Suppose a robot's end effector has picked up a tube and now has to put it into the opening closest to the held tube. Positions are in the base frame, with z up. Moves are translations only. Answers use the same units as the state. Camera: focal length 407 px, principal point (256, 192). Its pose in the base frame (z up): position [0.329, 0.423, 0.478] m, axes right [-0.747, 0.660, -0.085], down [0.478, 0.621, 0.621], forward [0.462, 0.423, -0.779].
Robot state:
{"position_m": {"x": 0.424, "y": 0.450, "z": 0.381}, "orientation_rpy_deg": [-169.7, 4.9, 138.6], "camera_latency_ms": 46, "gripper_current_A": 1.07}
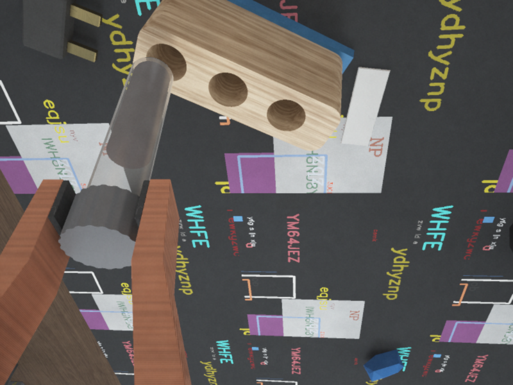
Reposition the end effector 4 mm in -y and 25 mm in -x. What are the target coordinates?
{"x": 0.399, "y": 0.446, "z": 0.381}
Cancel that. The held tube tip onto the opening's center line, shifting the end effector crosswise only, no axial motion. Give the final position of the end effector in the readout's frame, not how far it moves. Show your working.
Now at {"x": 0.424, "y": 0.450, "z": 0.381}
Move by {"x": 0.003, "y": 0.004, "z": -0.001}
x: 0.424 + 0.003 = 0.427
y: 0.450 + 0.004 = 0.454
z: 0.381 - 0.001 = 0.380
So: {"x": 0.427, "y": 0.454, "z": 0.380}
